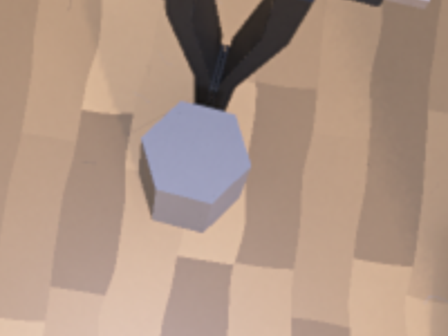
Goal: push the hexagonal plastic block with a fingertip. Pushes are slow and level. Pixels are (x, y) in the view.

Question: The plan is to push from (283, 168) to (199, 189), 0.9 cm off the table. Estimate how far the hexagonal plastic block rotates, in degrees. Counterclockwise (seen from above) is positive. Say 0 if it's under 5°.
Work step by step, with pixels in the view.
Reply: In the view, it goes mostly left.
The center of mass is at (192, 169). Projected to the push's height, it's at (190, 177).
The push's line passes below the center of mass.
Pushing left, below the center of mass, turns it clockwise.
Answer: -31
